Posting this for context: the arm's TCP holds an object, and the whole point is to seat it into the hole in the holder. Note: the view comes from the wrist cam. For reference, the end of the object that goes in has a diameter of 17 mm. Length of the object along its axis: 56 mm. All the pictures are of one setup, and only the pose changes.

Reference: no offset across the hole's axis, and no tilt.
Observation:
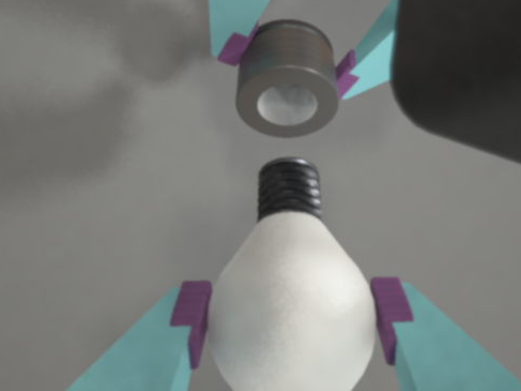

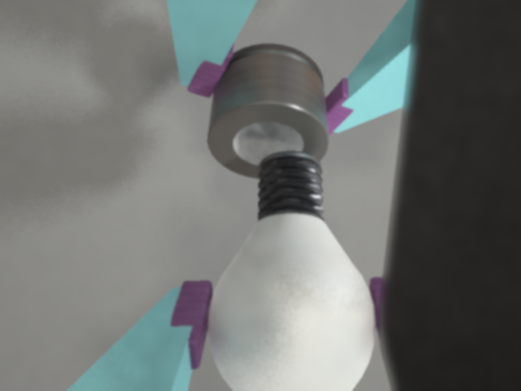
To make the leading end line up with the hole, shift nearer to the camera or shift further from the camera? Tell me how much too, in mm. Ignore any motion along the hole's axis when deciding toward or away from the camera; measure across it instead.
nearer, 3.5 mm
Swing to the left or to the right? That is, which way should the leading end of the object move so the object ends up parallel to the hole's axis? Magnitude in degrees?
left, 0.4°
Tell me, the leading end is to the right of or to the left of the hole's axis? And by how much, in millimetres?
right, 5.7 mm

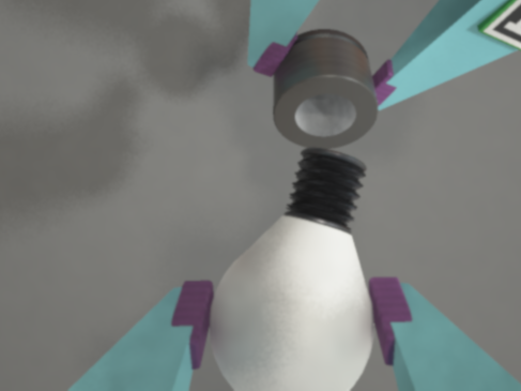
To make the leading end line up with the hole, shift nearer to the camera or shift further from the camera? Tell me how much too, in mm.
further, 12.3 mm
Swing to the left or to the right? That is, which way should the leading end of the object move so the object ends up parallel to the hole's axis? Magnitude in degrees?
left, 20.1°
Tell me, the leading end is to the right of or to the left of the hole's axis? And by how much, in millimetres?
right, 1.2 mm

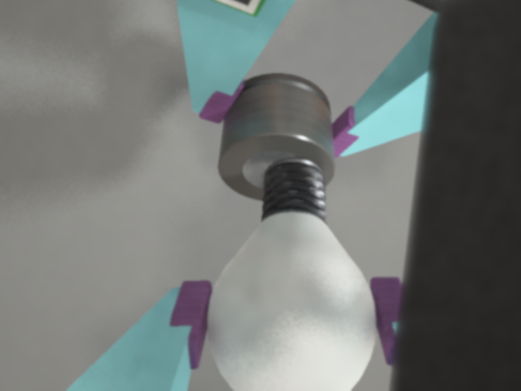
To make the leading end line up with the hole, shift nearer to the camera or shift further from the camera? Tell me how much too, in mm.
nearer, 0.7 mm
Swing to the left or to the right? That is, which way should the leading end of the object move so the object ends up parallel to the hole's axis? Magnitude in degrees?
left, 1.5°
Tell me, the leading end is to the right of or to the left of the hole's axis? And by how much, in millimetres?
right, 4.9 mm

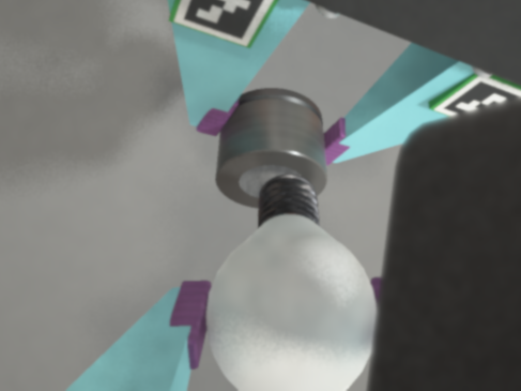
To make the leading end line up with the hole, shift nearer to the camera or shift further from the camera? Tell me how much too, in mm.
nearer, 2.5 mm
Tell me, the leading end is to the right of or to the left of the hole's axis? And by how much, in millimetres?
right, 4.7 mm

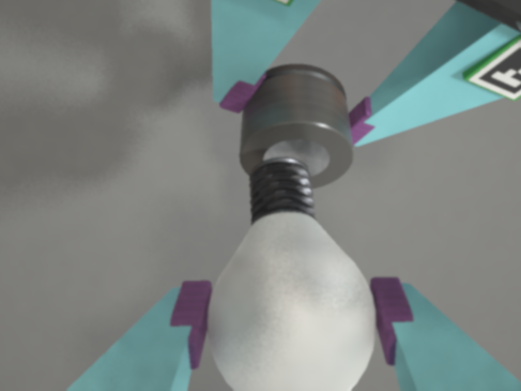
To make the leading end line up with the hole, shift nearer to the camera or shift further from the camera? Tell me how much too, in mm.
further, 0.2 mm
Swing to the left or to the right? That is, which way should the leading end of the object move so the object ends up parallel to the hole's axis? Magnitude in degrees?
right, 3.7°
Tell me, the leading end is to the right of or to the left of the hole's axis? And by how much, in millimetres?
left, 4.8 mm

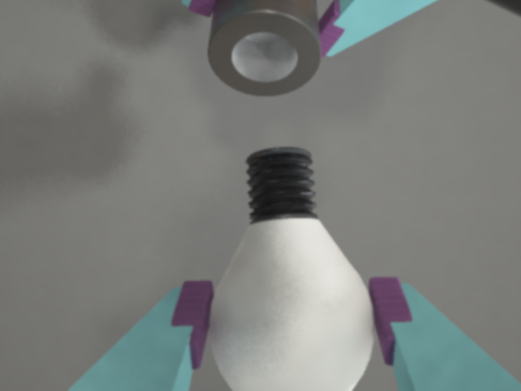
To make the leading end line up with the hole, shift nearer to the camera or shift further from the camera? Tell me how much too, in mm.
nearer, 5.2 mm
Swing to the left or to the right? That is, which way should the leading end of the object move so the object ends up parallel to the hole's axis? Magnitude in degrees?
right, 4.4°
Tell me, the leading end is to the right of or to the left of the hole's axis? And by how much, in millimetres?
right, 3.9 mm
